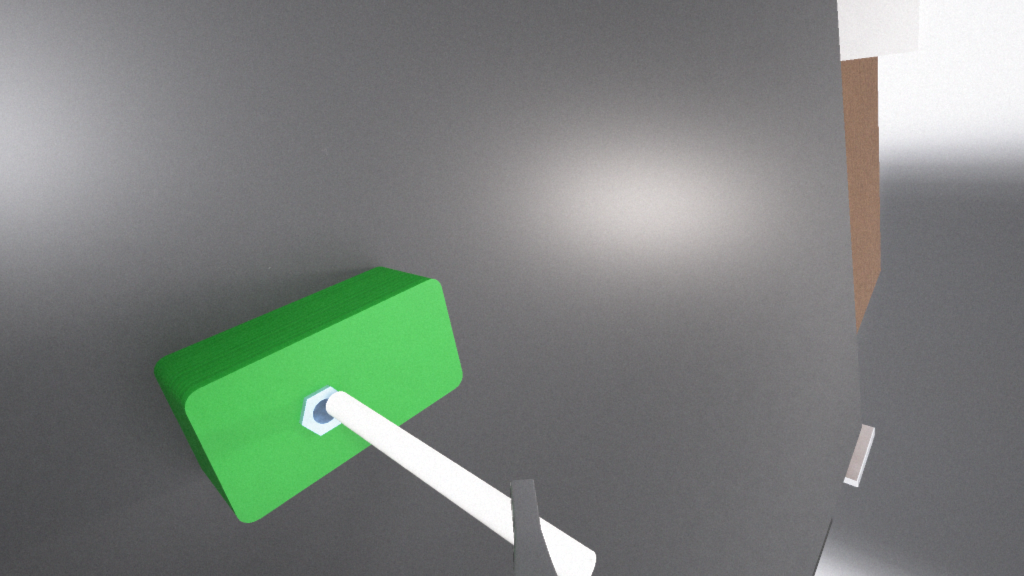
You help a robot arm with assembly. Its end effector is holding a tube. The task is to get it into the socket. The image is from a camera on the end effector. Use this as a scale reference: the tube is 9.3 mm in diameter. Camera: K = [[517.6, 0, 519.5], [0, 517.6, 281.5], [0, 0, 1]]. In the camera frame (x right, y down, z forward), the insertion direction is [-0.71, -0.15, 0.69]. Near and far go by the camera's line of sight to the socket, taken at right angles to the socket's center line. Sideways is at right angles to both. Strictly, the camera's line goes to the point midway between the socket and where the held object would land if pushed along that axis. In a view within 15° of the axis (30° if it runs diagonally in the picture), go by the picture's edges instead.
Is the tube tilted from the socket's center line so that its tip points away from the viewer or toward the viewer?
toward
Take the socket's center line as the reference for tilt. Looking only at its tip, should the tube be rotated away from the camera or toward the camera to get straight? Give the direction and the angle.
Away from the camera, 7°
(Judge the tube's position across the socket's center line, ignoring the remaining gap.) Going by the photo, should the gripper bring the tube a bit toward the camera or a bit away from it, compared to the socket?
A bit toward the camera, 1.5 mm.
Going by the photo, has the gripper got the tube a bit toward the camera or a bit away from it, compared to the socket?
A bit away from the camera, 1.5 mm.
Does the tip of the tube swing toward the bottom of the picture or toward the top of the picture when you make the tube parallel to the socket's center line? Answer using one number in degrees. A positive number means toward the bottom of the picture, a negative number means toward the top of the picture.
0
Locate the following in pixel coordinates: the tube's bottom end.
(337, 403)
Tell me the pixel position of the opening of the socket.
(325, 411)
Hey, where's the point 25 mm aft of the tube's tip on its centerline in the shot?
(377, 430)
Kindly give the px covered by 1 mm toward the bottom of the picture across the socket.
2.9
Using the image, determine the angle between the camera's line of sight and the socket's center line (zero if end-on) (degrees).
33
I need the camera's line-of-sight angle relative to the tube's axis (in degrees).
41
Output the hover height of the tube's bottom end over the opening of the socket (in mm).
0.9
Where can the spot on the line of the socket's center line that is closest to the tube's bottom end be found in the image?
(326, 411)
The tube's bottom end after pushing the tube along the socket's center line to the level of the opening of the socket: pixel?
(336, 402)
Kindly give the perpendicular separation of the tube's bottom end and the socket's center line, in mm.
4.7
